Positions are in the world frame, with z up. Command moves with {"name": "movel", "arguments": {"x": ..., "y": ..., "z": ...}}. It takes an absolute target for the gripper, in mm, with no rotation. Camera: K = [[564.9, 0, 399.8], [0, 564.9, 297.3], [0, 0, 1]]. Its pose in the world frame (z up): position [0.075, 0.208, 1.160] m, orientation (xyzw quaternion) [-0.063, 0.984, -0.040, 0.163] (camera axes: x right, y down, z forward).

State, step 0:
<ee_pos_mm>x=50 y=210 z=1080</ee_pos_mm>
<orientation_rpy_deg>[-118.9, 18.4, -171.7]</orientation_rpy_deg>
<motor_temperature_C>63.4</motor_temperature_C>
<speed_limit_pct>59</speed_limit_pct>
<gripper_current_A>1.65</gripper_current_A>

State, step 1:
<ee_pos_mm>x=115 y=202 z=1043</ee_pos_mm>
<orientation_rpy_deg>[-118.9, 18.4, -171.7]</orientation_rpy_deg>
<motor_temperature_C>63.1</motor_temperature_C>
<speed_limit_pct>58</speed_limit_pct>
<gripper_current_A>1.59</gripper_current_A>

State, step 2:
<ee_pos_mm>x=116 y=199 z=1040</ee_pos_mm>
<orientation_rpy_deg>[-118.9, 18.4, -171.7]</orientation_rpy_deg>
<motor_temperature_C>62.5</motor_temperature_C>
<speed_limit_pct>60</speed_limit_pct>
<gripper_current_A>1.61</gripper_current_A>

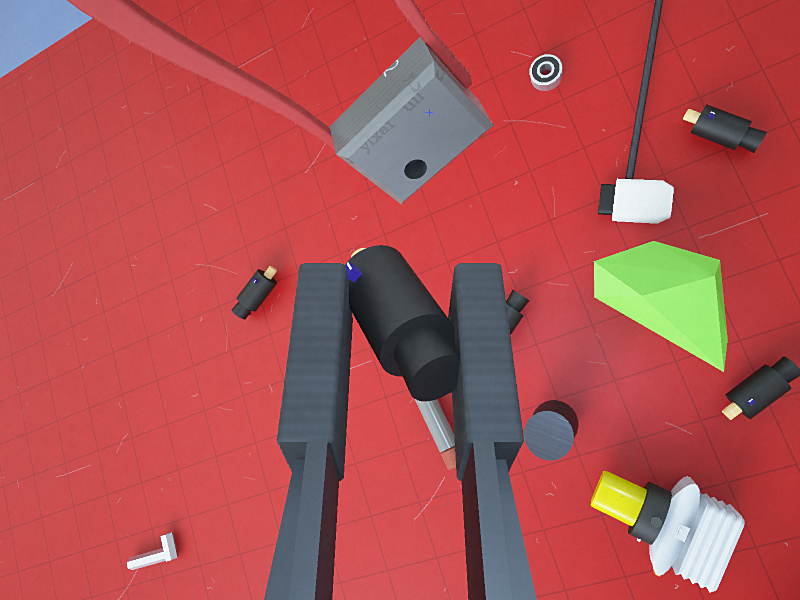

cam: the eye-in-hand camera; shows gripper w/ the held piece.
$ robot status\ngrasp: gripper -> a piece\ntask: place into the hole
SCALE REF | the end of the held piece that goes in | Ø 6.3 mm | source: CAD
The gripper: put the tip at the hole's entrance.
{"name": "movel", "arguments": {"x": 113, "y": 170, "z": 1020}}
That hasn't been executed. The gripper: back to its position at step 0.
{"name": "movel", "arguments": {"x": 50, "y": 210, "z": 1080}}
